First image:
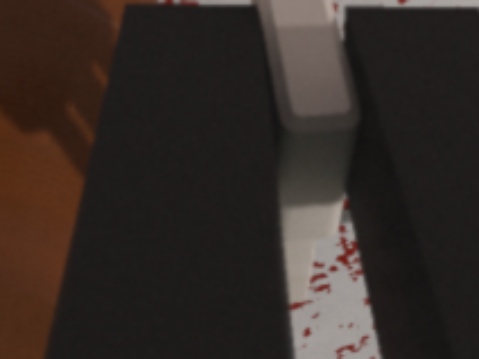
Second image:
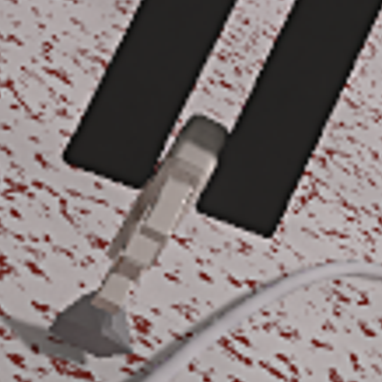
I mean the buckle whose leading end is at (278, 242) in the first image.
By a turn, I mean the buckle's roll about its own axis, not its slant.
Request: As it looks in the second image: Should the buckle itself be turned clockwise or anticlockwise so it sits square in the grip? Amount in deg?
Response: anticlockwise, 6°
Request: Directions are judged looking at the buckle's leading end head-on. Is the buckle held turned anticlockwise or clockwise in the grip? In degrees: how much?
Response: clockwise, 6°
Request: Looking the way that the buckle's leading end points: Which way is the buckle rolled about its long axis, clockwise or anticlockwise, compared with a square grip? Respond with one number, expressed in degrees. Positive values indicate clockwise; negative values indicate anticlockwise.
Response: -6
